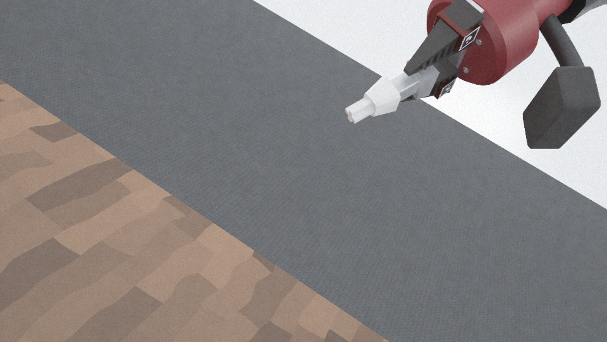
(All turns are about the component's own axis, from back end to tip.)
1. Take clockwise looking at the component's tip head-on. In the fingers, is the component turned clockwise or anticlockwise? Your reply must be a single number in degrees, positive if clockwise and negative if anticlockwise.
1
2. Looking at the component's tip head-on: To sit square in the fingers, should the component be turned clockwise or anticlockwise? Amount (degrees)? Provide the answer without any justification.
1 degree anticlockwise
